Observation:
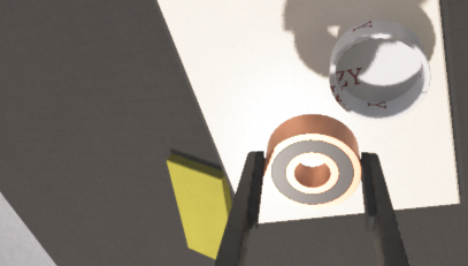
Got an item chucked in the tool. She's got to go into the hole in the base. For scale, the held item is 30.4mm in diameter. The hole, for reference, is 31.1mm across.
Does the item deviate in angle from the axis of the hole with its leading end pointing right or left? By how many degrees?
4° left
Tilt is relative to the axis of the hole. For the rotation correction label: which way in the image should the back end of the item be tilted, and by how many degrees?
Left, 4°
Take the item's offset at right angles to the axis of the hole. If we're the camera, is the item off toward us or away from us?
away from us
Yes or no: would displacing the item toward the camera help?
Yes
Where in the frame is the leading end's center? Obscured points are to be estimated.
(312, 152)
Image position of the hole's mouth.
(379, 80)
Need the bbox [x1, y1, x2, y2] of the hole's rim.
[334, 38, 425, 117]
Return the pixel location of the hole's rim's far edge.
(376, 117)
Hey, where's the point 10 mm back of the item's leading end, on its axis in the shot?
(312, 171)
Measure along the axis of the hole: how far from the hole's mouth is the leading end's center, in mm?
21.6 mm
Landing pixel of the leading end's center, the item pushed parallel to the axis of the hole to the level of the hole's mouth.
(317, 116)
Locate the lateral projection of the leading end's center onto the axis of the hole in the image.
(382, 113)
